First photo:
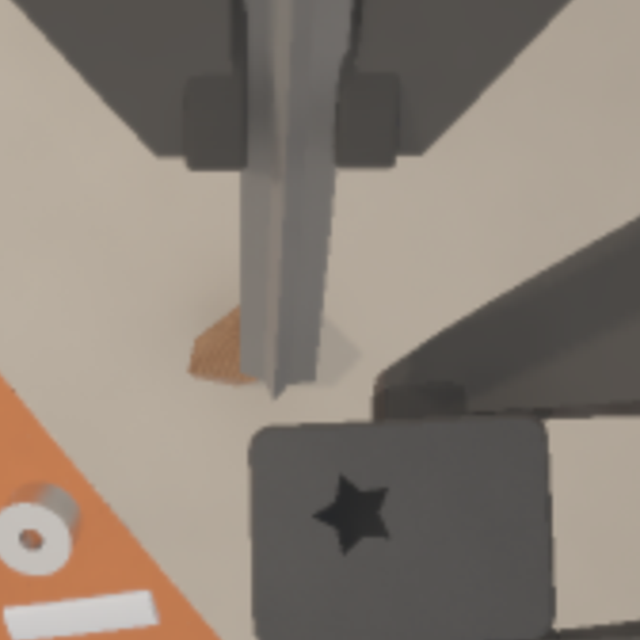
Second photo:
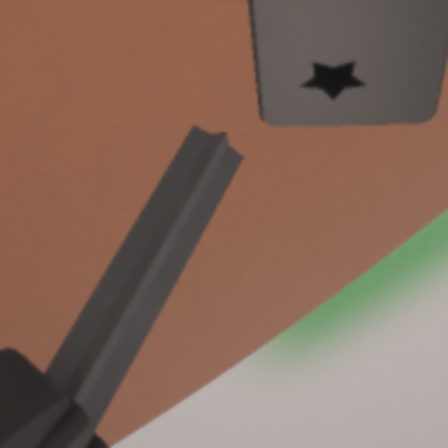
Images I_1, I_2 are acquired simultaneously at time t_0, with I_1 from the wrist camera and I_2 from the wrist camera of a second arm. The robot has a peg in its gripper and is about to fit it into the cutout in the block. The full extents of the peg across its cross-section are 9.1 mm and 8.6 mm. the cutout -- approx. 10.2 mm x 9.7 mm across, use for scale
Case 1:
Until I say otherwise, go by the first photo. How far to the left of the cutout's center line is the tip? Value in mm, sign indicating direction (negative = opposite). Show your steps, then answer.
Tip at [279, 367], cutout at [355, 514]
Gap along the axis ≈ 5.7 mm
Pushed straight in, it lands at [281, 372]
Its miss has a component of 71.7 px to the left
Scale that way ≈ 8.16 px/mm
Offset = 71.7 / 8.16 = 8.8 mm
Answer: 8.8
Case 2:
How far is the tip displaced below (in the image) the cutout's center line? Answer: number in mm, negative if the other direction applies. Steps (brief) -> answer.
Tip at [279, 367], cutout at [355, 514]
Gap along the axis ≈ 5.7 mm
Pushed straight in, it lands at [281, 372]
Its miss has a component of 143.5 px toward the top of the picture
Scale that way ≈ 8.13 px/mm
Offset = 143.5 / 8.13 = 17.7 mm
Answer: -17.7
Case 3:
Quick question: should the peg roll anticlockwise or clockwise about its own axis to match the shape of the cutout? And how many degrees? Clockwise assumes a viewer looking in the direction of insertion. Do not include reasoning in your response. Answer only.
clockwise, 8 deg
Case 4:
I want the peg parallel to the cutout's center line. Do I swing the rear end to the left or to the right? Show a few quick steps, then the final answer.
Tip at [279, 367]
50 mm back along its center line: [293, 100]
If it were straight, that would be at [248, 296]
The difference has a component of 46.6 px to the right
At about 11.53 px/mm, that's 46.6 / 11.53 = 4.0 mm
Its rear end leans asin(4.0 / 50) = 5° that way, so its tip points to the left
Answer: left
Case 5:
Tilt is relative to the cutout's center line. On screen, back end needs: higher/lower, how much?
Lower, 21°
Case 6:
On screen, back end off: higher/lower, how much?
Higher, 21°
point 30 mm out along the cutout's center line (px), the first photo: [355, 510]
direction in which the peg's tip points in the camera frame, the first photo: [0.05, 0.57, 0.82]
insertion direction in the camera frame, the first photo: [0.14, 0.23, 0.96]
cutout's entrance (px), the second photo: [333, 79]
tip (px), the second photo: [215, 145]
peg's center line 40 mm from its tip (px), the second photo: [85, 371]
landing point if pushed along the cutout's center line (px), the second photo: [217, 114]
